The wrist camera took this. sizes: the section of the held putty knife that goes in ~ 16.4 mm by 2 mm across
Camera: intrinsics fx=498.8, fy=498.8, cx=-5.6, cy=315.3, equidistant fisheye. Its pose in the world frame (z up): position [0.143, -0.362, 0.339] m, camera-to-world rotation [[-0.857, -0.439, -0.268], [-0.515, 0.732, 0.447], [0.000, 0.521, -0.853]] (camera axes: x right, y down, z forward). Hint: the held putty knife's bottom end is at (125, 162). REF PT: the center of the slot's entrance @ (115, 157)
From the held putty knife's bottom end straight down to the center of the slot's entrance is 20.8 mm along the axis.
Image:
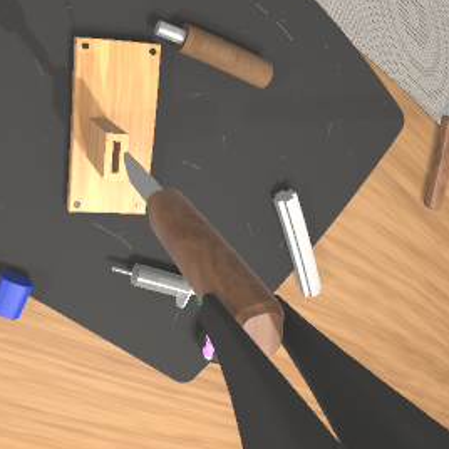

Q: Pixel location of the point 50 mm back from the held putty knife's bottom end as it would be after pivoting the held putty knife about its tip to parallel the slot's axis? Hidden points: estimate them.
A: (152, 191)

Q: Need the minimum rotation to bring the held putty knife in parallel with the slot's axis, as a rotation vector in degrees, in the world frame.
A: [1, 0, 0]

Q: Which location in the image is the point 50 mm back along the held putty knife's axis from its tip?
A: (151, 193)

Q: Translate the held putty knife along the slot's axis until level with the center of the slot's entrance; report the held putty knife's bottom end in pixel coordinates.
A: (116, 153)

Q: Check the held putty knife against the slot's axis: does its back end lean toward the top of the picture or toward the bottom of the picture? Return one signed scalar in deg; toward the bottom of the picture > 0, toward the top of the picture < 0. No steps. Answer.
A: 1

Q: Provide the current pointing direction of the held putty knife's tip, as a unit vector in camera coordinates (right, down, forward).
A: [0.01, -0.54, 0.84]

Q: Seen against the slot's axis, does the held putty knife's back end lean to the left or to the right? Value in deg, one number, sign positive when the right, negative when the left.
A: 0

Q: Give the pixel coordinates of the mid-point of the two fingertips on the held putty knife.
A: (238, 303)

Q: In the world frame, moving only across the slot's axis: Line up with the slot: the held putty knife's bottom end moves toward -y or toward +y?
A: +y

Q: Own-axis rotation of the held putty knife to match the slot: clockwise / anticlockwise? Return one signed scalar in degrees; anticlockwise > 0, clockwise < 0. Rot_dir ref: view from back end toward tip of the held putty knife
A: -17

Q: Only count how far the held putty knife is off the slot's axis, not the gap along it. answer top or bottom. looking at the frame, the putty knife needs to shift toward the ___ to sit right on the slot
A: bottom

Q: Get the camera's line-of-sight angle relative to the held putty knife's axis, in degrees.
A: 20 degrees

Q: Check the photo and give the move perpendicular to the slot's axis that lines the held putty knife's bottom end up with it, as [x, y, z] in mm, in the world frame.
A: [-1.0, 1.8, 0.0]

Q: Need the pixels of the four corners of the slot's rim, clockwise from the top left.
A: (113, 141), (121, 141), (118, 173), (110, 173)

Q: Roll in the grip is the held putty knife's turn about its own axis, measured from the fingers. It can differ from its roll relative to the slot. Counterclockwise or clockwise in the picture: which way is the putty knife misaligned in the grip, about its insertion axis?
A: counterclockwise

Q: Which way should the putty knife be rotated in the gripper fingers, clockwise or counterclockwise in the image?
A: Clockwise

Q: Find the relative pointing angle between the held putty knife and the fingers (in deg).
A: 1 degree

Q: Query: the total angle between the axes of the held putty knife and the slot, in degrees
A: 1 degree
